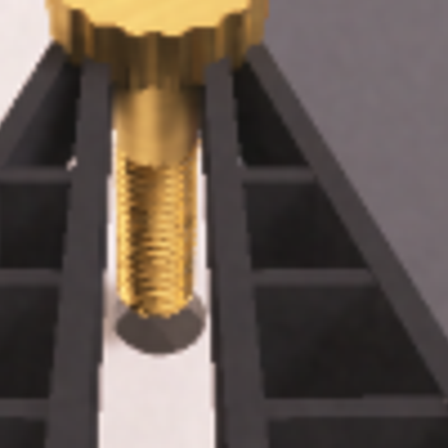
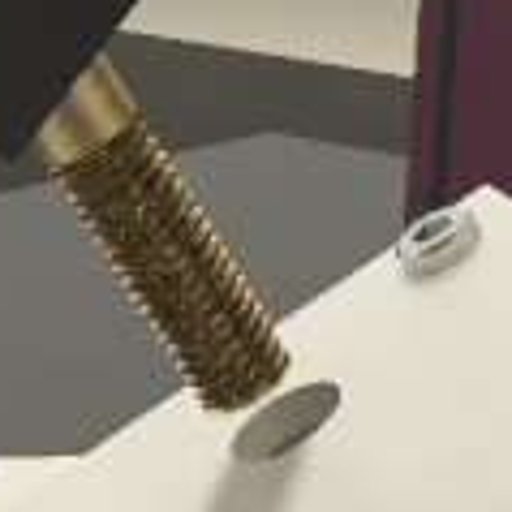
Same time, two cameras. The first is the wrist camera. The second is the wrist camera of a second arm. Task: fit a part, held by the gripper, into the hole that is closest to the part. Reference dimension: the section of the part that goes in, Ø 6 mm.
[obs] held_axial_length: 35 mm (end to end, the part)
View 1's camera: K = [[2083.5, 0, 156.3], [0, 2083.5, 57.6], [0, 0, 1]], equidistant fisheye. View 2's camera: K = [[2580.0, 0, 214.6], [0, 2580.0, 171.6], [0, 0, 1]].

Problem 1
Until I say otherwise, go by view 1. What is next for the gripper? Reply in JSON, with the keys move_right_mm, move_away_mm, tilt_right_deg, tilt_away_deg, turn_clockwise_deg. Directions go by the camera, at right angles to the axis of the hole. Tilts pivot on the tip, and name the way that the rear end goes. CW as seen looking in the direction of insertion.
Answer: {"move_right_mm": 0.3, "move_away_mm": -0.5, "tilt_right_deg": 0, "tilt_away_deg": 0, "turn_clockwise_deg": 0}
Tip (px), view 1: (155, 287)
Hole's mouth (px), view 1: (159, 317)
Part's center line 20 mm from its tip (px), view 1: (156, 109)
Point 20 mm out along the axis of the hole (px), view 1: (159, 144)
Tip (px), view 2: (249, 385)
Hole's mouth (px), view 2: (285, 421)
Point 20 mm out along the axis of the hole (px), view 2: (103, 135)
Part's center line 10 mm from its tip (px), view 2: (158, 243)
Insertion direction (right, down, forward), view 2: [0.50, 0.81, 0.31]
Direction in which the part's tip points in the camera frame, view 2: [0.50, 0.81, 0.31]
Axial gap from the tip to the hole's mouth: 0.0031 m
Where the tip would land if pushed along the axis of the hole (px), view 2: (275, 427)
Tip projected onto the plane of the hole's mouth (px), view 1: (155, 311)
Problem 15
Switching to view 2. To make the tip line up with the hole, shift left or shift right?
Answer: Right
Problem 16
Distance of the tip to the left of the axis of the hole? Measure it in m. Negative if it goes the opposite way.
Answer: 0.0006
